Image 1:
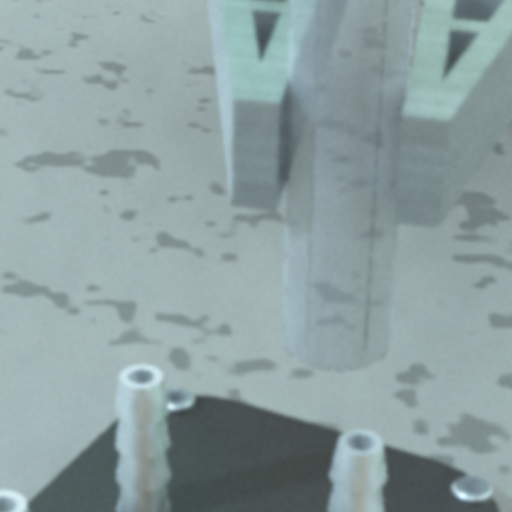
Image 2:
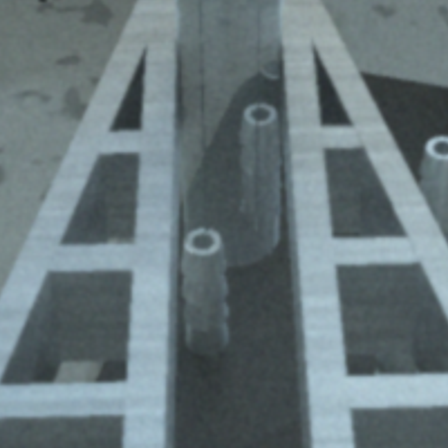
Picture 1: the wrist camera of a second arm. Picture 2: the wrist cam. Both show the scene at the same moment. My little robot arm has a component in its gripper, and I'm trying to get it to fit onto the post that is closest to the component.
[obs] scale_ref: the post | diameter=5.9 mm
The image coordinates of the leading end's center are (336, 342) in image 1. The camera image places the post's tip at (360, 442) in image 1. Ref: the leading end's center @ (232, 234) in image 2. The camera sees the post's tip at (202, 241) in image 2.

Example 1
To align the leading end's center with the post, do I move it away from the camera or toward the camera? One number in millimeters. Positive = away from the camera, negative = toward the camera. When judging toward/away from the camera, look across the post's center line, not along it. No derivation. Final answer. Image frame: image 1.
-6.9
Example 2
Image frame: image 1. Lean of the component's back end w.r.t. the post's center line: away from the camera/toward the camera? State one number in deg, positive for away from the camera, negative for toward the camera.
-1
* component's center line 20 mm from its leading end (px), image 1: (344, 171)
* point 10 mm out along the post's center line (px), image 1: (366, 361)
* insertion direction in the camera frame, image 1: [-0.08, 0.84, 0.54]
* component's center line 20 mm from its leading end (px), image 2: (230, 104)
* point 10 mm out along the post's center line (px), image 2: (200, 183)
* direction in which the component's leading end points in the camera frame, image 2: [0.00, 0.80, 0.60]
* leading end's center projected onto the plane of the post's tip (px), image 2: (233, 279)
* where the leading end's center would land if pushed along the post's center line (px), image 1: (332, 403)
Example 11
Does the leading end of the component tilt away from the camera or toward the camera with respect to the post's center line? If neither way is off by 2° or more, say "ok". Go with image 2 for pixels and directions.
ok
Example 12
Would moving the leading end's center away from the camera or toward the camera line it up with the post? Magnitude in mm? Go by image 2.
6.7 mm away
